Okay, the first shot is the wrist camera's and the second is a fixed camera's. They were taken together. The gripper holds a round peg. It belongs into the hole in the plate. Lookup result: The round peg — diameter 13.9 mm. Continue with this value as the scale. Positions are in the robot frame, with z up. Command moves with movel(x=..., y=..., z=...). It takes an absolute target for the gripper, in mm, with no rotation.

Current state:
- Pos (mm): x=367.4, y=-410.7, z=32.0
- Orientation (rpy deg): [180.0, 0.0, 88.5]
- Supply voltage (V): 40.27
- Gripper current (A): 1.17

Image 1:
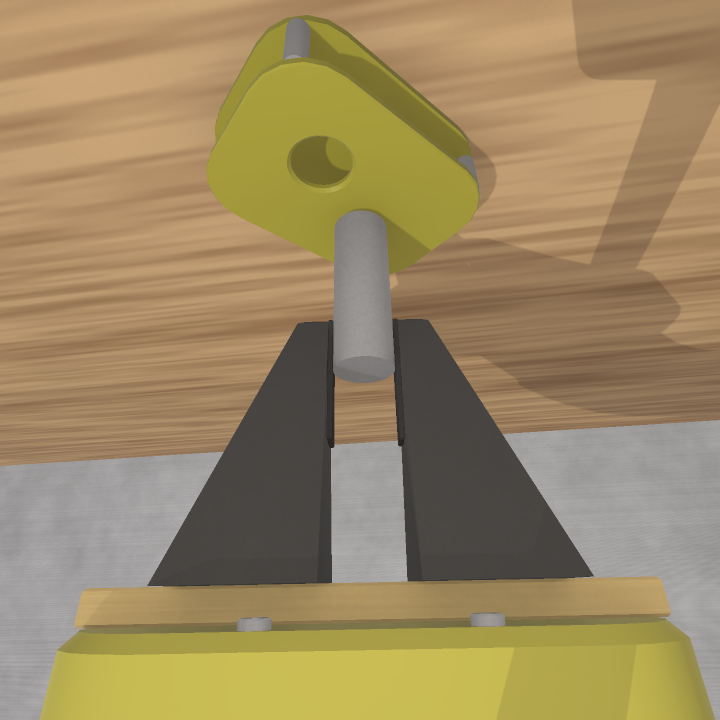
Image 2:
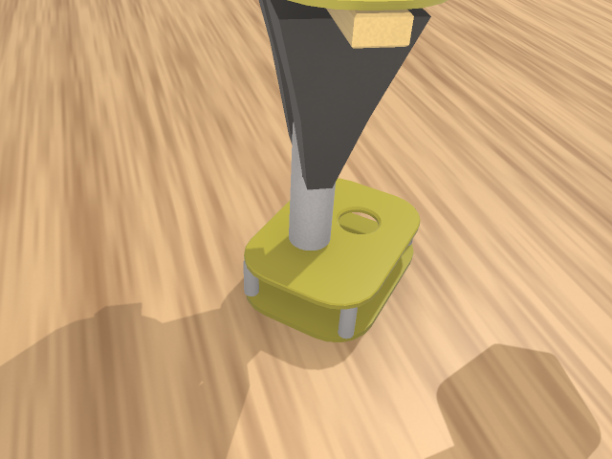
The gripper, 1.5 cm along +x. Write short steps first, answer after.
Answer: Now at x=367.4, y=-410.7, z=32.0
Move by x=15.0, y=0.0, z=0.0
x: 367.4 + 15.0 = 382.4
y: -410.7 + 0.0 = -410.7
z: 32.0 + 0.0 = 32.0
So: movel(x=382.4, y=-410.7, z=32.0)
